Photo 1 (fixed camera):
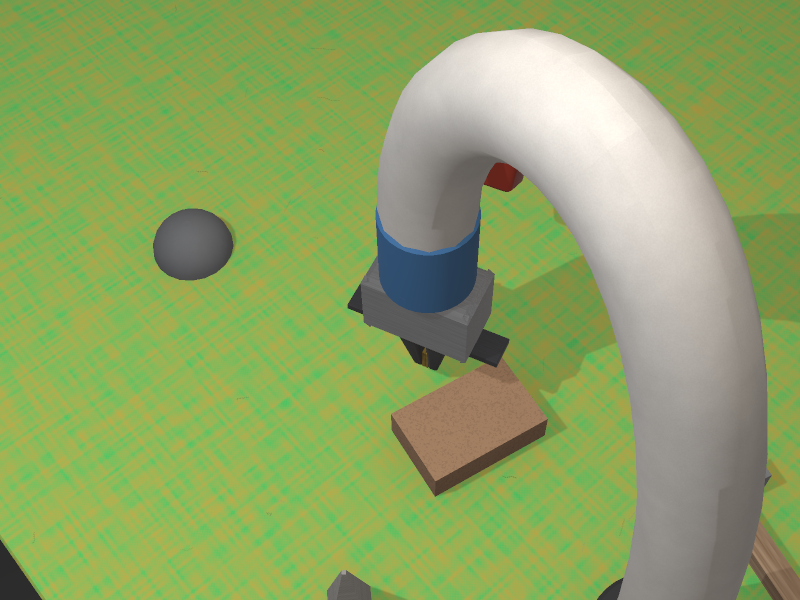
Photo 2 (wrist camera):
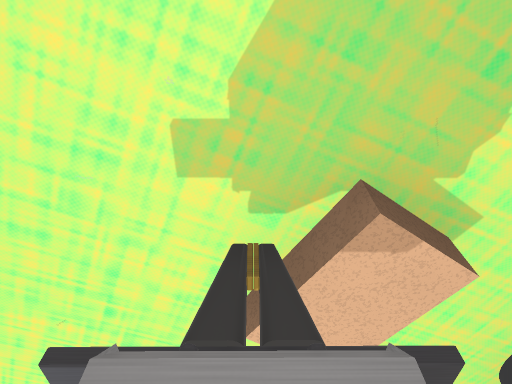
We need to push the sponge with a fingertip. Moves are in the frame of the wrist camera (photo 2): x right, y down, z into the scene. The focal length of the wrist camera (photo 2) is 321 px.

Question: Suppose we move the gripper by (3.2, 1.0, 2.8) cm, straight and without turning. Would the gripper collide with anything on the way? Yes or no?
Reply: Yes

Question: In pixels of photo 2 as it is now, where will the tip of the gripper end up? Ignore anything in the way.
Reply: (312, 258)

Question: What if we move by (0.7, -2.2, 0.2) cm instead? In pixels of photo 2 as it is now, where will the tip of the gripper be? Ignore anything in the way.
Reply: (269, 200)

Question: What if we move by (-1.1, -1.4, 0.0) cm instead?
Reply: (229, 218)
